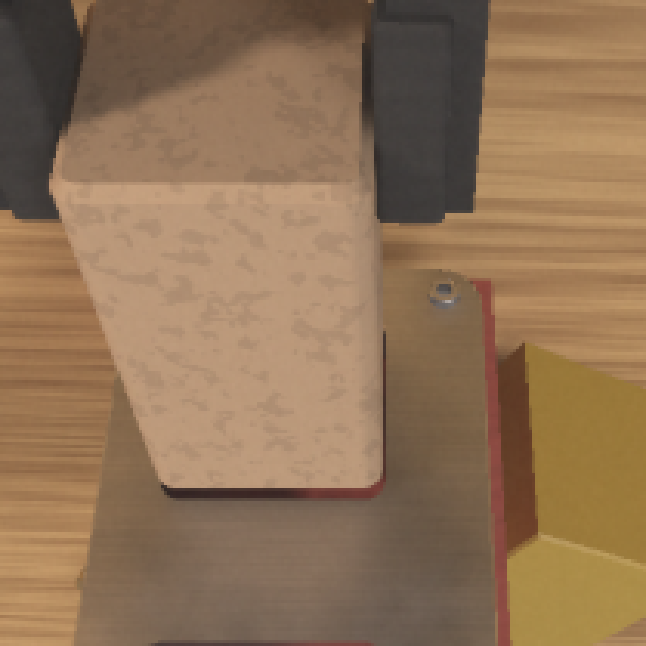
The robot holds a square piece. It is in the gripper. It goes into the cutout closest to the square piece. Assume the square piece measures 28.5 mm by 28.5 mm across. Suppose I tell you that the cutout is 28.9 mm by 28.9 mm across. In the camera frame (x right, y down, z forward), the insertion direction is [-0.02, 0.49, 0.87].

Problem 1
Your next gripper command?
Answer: It's lined up and straight, so push it straight in.
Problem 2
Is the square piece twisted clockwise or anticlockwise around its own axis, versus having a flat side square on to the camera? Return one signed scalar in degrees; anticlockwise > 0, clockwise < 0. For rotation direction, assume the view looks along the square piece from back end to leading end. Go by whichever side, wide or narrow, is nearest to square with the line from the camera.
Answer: -11
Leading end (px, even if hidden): (276, 400)
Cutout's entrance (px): (278, 406)
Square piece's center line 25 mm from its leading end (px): (253, 272)
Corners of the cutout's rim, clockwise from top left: (180, 321), (387, 322), (385, 499), (158, 499)
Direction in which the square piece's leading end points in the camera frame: [-0.02, 0.49, 0.87]
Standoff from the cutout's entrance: 1.3 mm
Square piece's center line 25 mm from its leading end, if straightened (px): (254, 271)
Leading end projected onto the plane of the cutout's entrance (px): (277, 406)
